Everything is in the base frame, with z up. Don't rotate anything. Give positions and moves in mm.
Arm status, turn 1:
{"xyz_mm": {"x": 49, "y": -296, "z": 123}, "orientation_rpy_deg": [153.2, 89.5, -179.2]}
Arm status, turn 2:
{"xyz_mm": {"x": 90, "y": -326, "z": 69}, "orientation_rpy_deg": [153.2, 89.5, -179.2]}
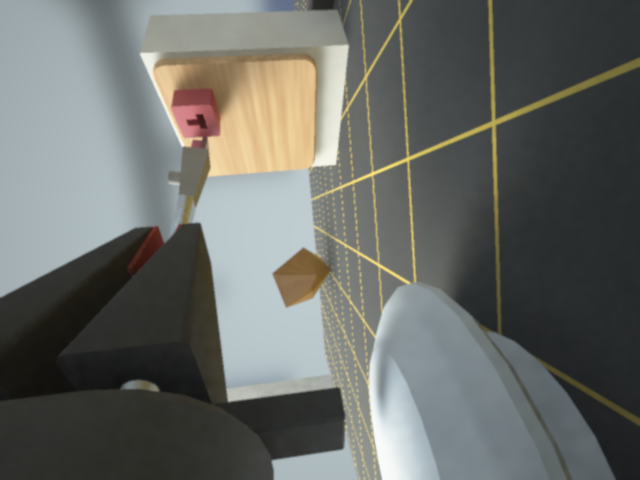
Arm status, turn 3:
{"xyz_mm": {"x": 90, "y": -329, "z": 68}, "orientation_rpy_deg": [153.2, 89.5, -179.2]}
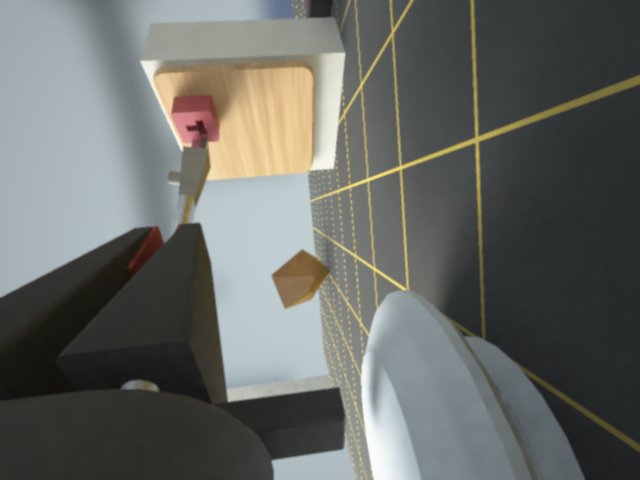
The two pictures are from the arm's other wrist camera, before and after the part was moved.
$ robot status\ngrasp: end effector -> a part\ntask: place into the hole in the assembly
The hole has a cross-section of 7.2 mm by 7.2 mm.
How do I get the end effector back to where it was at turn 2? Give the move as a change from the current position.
{"x": 0, "y": 3, "z": 1}
